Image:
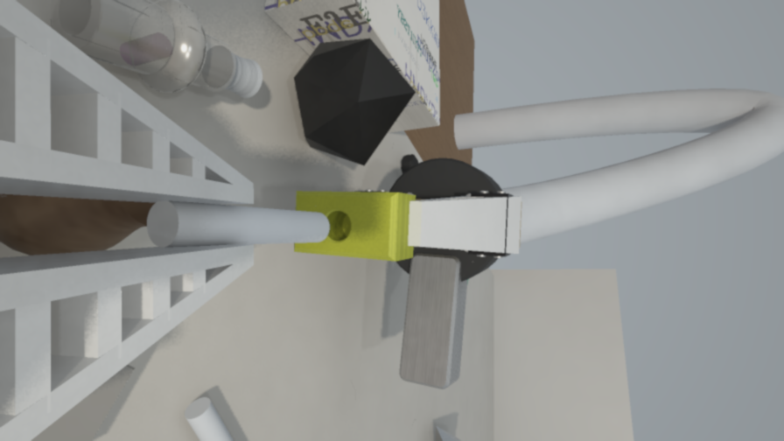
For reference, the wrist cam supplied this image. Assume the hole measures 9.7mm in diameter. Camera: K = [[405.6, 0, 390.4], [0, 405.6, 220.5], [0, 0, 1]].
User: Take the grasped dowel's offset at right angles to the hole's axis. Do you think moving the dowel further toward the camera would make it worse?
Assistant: Yes
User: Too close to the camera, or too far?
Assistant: Too close.
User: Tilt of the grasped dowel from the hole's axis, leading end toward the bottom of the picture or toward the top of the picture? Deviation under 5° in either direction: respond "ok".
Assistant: ok
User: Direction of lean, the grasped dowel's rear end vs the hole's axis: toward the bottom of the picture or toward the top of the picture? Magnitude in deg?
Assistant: Up, 1.5°
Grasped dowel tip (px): [316, 227]
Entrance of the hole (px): [336, 225]
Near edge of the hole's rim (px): [349, 225]
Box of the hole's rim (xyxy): [323, 210, 349, 241]
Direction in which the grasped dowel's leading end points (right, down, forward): [0.42, 0.03, 0.91]
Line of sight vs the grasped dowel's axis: 35.1°
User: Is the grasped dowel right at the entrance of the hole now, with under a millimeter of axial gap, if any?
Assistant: No
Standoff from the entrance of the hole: 0.0157 m
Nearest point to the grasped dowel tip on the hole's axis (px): [306, 226]
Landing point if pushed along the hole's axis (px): [346, 226]
